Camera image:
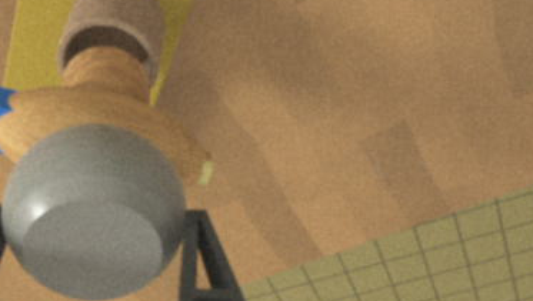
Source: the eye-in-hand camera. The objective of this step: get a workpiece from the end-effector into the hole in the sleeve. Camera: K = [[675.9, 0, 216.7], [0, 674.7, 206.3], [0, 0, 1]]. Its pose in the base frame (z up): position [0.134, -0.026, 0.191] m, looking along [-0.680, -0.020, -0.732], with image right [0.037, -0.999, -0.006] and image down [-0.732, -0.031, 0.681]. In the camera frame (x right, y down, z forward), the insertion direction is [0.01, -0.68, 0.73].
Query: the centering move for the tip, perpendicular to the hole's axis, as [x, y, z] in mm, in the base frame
[2.2, 0.5, 0.0]
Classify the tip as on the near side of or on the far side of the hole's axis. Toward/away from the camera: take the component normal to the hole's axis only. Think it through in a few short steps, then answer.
Tip at (106, 84), hole at (107, 65)
Gap along the axis ≈ 7.0 mm
Pushed straight in, it lands at (109, 71)
Its miss has a component of 5.6 px to the far side
Scale that way ≈ 2.79 px/mm
Offset = 5.6 / 2.79 = 2.0 mm
So: Far side
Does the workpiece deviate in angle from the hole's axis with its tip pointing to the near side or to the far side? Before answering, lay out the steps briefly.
Tip at (106, 84)
50 mm back along its center line: (98, 184)
If it were straight, that would be at (81, 195)
The difference has a component of 13.9 px to the near side
At about 3.02 px/mm, that's 13.9 / 3.02 = 4.6 mm
Its back end leans asin(4.6 / 50) = 5° that way, so its tip points to the far side
So: Far side
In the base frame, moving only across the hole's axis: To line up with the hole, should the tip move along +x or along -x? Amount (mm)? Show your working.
Move right ≈ -1.1 mm, along [-0.26, -0.96, 0.00]
Move to the far side ≈ -2.0 mm, along [-0.96, 0.26, 0.00]
x: -1.1 × -0.26 + -2.0 × -0.96 = 2.2 mm
So: 2.2 mm +x
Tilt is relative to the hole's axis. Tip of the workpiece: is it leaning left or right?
Left.
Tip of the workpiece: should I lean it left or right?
Right.
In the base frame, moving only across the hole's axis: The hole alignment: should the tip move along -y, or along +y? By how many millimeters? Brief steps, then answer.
Move right ≈ -1.1 mm, along [-0.26, -0.96, 0.00]
Move to the far side ≈ -2.0 mm, along [-0.96, 0.26, 0.00]
y: -1.1 × -0.96 + -2.0 × 0.26 = 0.5 mm
So: 0.5 mm +y
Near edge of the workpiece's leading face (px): (115, 47)
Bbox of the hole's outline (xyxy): [64, 26, 149, 100]
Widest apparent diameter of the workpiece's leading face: 83 px
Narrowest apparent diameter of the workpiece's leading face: 72 px
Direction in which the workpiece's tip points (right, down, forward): [-0.09, -0.63, 0.77]
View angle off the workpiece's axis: 29 degrees
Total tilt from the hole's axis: 7 degrees
